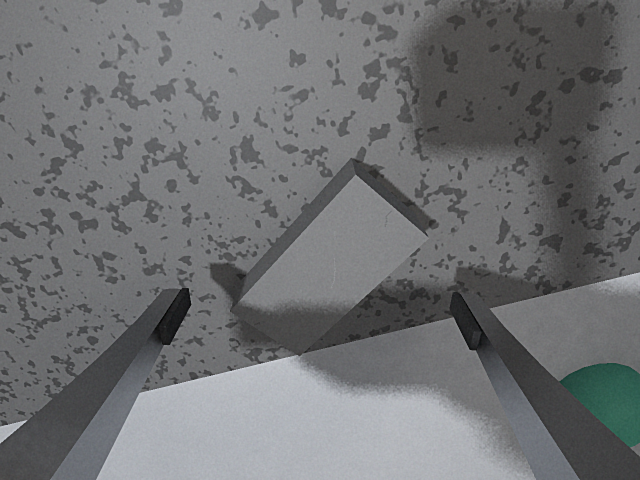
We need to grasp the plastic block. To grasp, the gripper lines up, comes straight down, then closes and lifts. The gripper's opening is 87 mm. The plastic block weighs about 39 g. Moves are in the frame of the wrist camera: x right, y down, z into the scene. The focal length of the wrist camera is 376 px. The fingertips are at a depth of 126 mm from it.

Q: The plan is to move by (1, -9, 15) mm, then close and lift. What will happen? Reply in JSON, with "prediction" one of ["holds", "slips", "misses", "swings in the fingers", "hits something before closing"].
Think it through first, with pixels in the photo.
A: Open fingertips: (207, 267) and (439, 270)
Their height above the table: 7 mm
Way in: clear.
The fingers overlap it by 14 mm from their tips.
Width at the pads: 43 mm
Once gripped, the pads press on it about 25° from head-on.
Weight: about 39 g
Center of mass: (324, 261), 6 mm horizontally from the middle of where it's gripped
The pads can hold that.
Answer: {"prediction": "holds"}

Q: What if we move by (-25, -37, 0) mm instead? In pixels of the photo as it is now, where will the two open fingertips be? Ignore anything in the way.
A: (114, 186) and (374, 189)

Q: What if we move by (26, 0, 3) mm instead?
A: (268, 294) and (522, 298)
